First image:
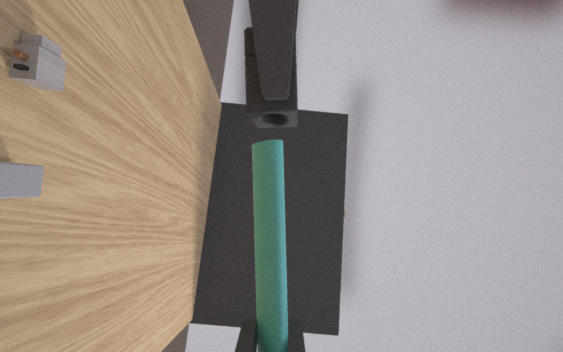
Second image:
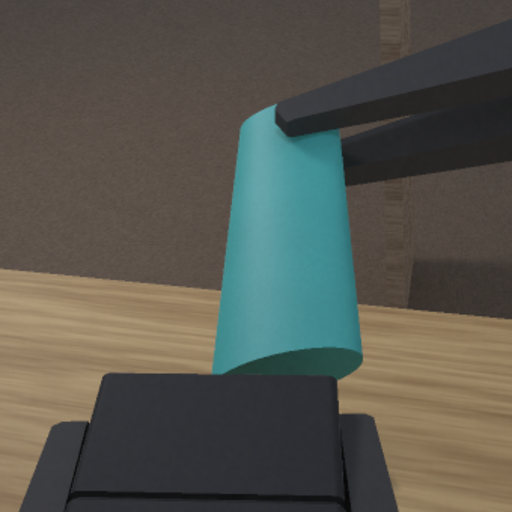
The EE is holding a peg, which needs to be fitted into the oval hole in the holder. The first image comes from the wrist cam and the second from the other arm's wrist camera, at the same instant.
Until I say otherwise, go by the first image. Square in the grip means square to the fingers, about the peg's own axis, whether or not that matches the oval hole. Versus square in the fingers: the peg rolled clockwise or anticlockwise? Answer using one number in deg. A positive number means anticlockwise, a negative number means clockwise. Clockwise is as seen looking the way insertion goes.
-19
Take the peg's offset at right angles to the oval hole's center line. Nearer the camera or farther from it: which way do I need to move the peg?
Farther from it.
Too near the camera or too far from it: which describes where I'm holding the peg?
Too near the camera.
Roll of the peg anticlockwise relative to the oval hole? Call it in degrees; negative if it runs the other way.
-19
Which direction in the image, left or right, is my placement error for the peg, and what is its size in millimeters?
Left, 4 mm
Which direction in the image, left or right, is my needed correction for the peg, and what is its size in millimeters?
Right, 4 mm
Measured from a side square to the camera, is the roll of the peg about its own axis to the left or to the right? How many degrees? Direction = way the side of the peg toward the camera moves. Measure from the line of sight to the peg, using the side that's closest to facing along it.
14° right
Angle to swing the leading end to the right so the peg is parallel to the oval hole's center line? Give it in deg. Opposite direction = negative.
0
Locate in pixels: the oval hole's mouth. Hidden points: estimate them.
x=274, y=120
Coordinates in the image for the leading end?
x=266, y=143
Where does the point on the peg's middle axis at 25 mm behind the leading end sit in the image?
x=268, y=202
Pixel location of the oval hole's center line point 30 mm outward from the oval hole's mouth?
x=276, y=185
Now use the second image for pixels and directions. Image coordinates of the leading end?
x=285, y=374
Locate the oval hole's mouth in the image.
x=221, y=414
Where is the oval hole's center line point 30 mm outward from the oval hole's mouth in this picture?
x=233, y=294
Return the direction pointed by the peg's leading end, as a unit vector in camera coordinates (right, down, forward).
[-0.04, 0.44, -0.90]
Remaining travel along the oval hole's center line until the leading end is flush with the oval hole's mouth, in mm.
12 mm
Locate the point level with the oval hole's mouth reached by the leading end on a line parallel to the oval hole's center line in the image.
x=284, y=427
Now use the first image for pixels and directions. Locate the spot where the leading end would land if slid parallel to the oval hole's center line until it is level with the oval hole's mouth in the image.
x=265, y=116
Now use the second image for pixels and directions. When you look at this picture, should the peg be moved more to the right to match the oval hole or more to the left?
left
